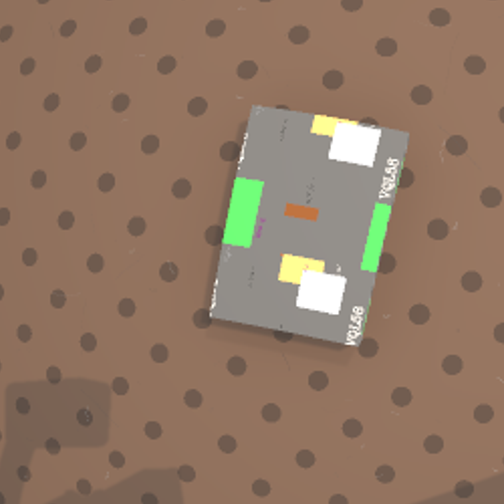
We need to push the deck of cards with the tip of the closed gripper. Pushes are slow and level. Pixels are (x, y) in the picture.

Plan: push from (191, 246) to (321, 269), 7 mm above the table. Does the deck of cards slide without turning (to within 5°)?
No.
